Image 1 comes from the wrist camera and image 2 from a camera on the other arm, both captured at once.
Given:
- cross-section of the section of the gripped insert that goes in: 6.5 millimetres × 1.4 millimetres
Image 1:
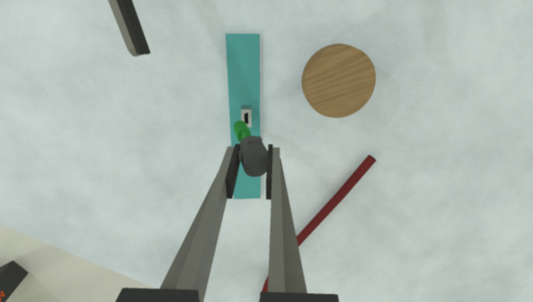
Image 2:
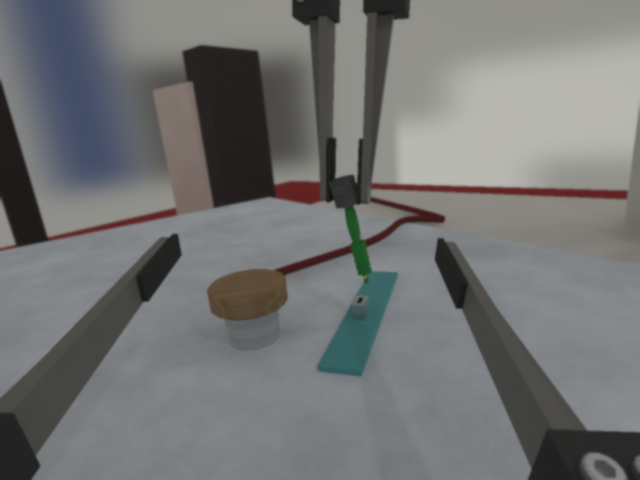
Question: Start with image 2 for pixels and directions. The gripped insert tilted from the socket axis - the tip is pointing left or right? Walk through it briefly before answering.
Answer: Tip at (367, 282)
50 mm back along its center line: (344, 189)
If it were straight, that would be at (361, 186)
The difference has a component of 17.5 px left
At about 2.1 px/mm, that's 17.5 / 2.1 = 8.3 mm
Its tail end leans asin(8.3 / 50) = 10° that way, so its tip points right
So: right
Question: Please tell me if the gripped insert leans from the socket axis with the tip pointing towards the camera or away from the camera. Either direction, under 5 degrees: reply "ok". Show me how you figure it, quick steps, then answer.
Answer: If it were straight, the gripped insert would be seen about 67° from end-on
It's seen about 66° from end-on
Its tail end leans 67 - 66 = 1° towards the camera, so its tip points away from the camera
So: ok
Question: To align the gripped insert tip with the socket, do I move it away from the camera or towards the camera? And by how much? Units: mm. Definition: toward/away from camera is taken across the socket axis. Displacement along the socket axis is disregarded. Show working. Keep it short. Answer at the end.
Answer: Image 2: tip at (367, 282), socket at (360, 300)
Image 1: tip at (238, 124), socket at (246, 118)
Let g be the gap along the axis, d the offset away from image 2's camera, and s the offset to the right in image 2
s ≈ 4.3 mm
In image 2 it looks 8.7 mm out along the axis: 0.91 g + 0.42 d = 8.7
In image 1 it looks 3.5 mm out along the axis: 0.33 g + 0.91 d + 0.25 s = 3.5
Solving: g = 10.0 mm, d = -1.0 mm
So: 1.0 mm away
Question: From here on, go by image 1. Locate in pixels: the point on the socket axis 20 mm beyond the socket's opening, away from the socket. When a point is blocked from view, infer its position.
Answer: (246, 130)
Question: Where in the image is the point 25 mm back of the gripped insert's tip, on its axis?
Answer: (245, 138)
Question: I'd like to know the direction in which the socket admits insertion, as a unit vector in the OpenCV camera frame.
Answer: [-0.06, -0.43, 0.90]
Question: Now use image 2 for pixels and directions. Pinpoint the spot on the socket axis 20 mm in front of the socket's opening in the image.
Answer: (357, 264)
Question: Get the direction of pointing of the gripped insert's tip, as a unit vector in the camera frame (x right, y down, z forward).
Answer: [0.25, 0.92, 0.29]
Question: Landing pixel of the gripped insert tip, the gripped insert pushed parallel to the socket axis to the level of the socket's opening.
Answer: (368, 300)
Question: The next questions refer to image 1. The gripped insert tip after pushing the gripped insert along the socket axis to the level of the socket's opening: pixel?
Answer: (239, 118)
